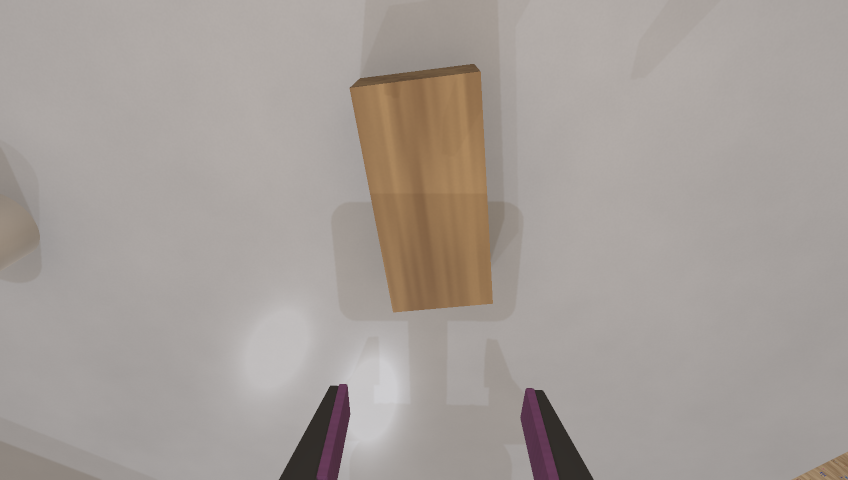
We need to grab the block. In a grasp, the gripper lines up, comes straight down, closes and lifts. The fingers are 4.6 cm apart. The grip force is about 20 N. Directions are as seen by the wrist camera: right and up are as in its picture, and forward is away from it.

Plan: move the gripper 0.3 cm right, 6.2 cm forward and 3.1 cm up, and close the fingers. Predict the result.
It's held firmly, and lifts cleanly.
